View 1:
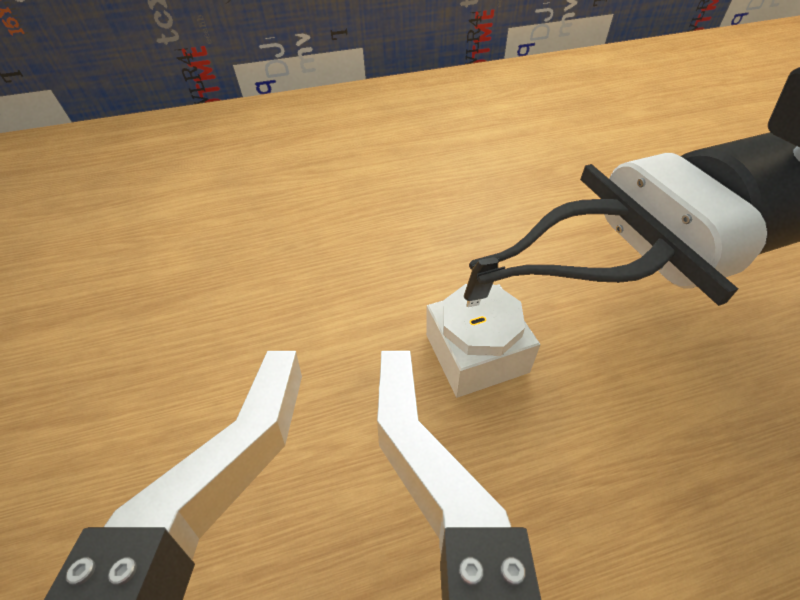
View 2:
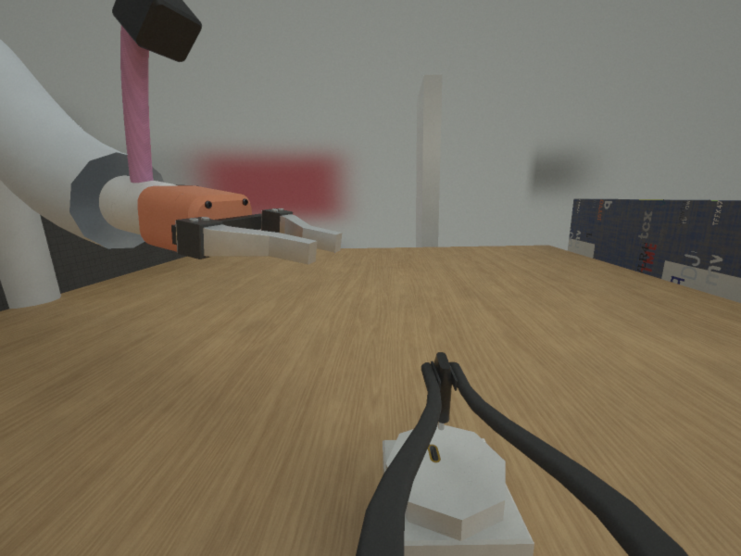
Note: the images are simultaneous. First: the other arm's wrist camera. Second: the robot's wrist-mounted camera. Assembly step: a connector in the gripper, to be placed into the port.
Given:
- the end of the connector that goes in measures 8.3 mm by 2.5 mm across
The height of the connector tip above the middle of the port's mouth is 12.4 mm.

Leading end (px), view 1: (472, 305)
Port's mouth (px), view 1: (478, 320)
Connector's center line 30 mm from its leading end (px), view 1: (486, 265)
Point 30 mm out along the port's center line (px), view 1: (483, 285)
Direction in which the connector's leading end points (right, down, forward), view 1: [-0.13, 0.67, 0.73]
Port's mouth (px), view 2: (433, 453)
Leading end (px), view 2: (439, 422)
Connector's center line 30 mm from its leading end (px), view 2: (442, 366)
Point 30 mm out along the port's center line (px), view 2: (435, 391)
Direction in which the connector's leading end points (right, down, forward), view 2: [0.04, 0.92, 0.39]
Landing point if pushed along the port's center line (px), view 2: (438, 447)
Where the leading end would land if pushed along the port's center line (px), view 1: (470, 318)
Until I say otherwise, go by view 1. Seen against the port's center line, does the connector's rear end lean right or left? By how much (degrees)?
Right, 8°
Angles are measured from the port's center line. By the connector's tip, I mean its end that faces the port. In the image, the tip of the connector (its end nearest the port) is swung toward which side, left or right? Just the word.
left
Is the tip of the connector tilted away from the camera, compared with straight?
No
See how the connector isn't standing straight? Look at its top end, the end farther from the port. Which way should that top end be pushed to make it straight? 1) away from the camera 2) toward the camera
2
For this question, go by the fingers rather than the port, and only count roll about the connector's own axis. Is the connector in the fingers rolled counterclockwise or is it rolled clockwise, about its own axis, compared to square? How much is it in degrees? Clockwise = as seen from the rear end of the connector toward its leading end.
0°
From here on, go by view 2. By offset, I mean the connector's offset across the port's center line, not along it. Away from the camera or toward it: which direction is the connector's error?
Away from the camera.
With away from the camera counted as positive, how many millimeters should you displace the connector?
-3.9 mm
